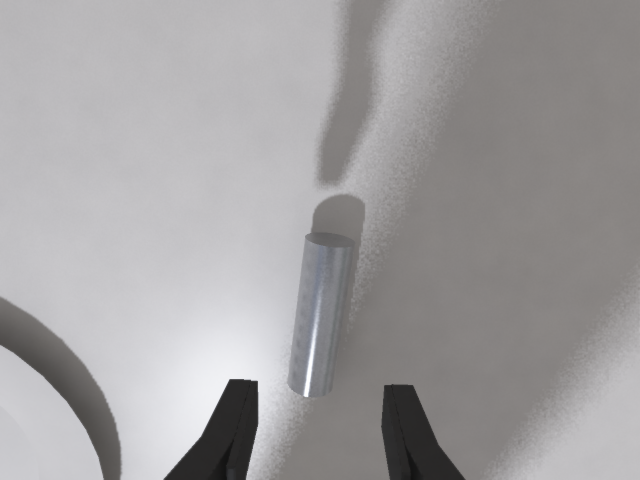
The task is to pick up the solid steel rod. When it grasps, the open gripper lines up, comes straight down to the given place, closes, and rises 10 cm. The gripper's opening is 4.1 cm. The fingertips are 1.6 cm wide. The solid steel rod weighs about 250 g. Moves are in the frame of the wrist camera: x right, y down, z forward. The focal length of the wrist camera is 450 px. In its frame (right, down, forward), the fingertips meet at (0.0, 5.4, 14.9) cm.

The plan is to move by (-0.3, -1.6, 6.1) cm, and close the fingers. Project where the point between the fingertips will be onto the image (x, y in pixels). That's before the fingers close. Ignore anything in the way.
(314, 322)

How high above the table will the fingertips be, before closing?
1.8 cm

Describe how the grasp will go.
It slips out of the fingers as they lift.

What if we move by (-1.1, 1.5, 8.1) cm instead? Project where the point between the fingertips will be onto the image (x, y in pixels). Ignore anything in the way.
(299, 376)

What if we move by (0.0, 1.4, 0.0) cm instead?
(320, 445)

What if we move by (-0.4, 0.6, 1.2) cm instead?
(309, 408)

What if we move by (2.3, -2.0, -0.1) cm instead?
(389, 345)
